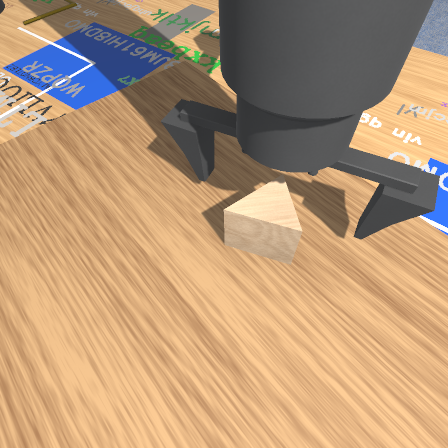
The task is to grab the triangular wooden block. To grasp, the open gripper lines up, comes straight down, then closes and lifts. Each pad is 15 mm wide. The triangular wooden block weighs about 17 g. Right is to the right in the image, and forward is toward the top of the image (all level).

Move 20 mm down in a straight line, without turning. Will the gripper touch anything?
Yes
